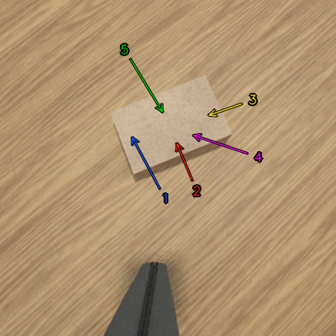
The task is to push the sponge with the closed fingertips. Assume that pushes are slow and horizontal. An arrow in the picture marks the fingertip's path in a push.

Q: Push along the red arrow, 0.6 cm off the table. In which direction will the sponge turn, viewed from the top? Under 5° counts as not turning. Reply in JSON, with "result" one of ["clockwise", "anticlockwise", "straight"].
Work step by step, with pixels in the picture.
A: The push goes from [192, 180] to [177, 143].
In the picture, it goes mostly up.
The center of mass is at [171, 126].
The push's line passes through the center of mass.
Pushing up, through the center of mass, slides it with almost no turn.
Answer: {"result": "straight"}
